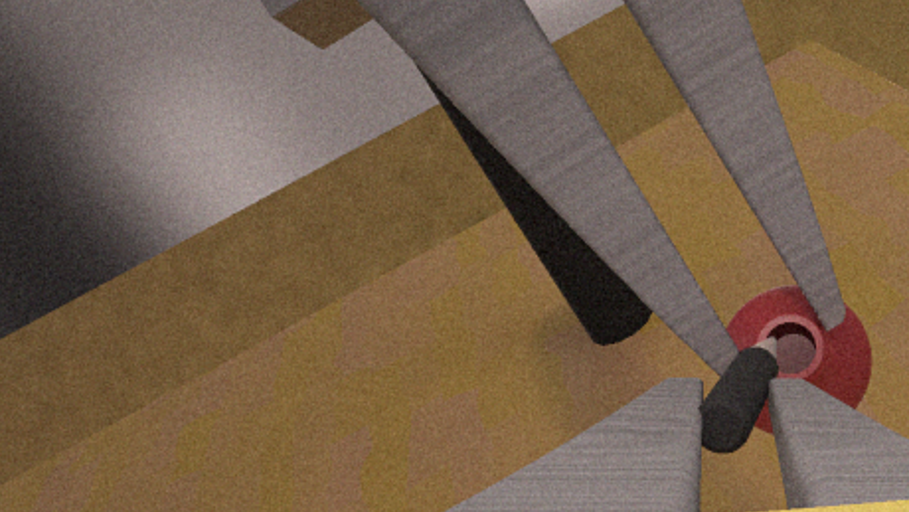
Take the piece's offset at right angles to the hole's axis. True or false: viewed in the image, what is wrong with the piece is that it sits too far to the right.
False
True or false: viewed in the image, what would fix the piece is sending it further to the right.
True
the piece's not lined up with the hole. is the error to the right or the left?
to the left
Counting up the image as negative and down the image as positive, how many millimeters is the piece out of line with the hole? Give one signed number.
-2 mm
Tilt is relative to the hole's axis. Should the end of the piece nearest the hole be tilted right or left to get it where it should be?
left
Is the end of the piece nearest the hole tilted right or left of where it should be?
right
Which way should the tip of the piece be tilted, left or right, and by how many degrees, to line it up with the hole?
Left, 3.6 degrees
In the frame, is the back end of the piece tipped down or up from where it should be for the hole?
down
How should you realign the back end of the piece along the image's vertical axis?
Tilt it up
